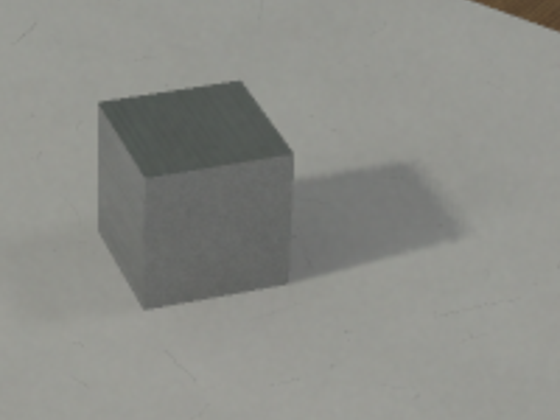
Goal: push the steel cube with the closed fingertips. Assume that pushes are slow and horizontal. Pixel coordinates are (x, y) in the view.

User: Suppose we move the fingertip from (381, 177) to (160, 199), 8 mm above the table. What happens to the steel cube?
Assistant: It slides, and turns counterclockwise by about 60° (seen from above).
